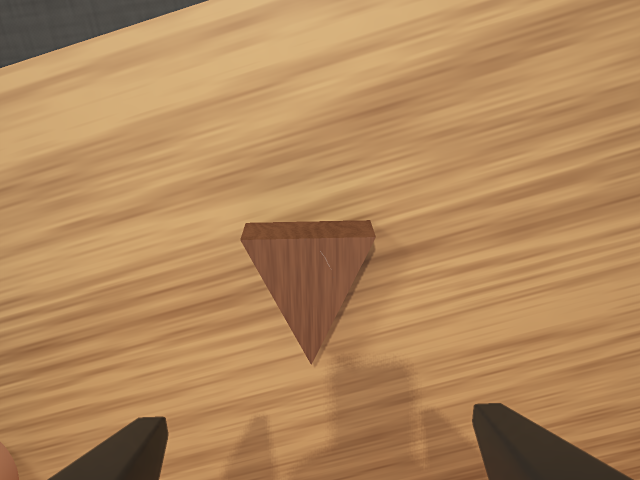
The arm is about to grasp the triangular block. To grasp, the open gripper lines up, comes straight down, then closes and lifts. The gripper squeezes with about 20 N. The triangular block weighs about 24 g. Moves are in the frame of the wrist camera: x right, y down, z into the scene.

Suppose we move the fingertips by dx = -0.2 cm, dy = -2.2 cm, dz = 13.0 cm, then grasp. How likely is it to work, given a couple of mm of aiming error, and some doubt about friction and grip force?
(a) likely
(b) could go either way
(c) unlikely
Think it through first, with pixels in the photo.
Open fingertips: (244, 279) and (388, 274)
Their height above the table: 0.6 cm
Way in: clear.
The fingers overlap it by 1.5 cm from their tips.
Width at the pads: 4.0 cm
Once gripped, the pads press on it about 25° from head-on.
Weight: about 24 g
Center of mass: (309, 273), 0.4 cm horizontally from the middle of where it's gripped
The pads can hold that.
Answer: a
